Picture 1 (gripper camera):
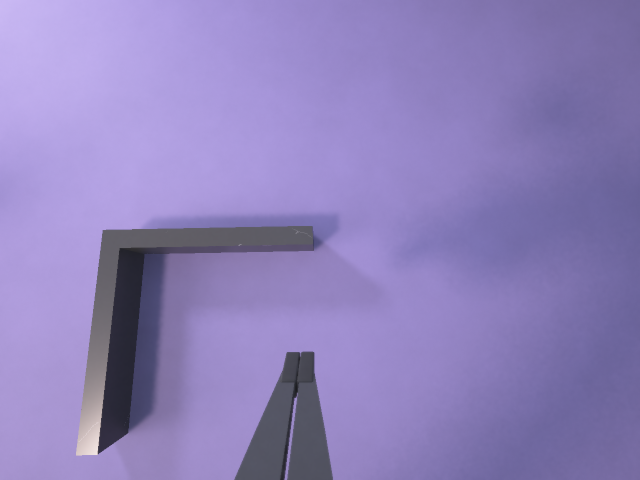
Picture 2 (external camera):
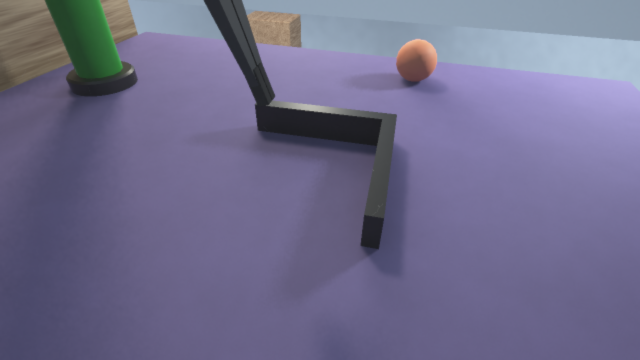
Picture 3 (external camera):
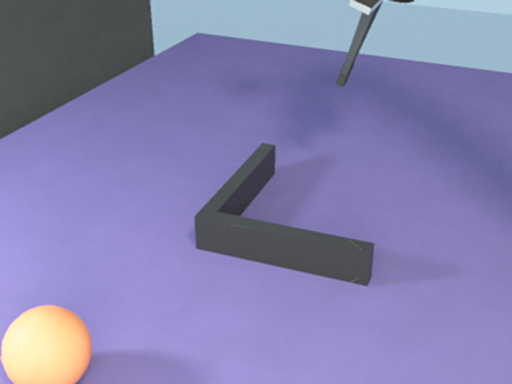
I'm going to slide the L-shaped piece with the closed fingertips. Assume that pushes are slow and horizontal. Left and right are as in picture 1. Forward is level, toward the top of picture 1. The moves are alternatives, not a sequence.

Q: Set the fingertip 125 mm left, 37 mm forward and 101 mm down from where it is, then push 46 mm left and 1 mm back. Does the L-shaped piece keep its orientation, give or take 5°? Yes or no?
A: Yes

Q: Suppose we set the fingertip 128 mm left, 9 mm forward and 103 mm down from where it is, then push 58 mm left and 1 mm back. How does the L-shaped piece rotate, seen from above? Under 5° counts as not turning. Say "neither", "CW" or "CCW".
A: CW

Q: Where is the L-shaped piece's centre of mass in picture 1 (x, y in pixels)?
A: (169, 286)

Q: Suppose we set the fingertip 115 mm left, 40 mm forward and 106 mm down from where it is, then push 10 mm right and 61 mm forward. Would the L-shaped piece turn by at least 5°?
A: No

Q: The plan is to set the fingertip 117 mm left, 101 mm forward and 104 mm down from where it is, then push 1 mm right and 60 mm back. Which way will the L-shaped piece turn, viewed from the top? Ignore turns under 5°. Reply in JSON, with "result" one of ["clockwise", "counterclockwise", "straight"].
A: {"result": "straight"}

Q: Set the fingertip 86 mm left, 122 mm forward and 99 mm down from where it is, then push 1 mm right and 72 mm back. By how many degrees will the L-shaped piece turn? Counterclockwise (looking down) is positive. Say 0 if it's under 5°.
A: -13
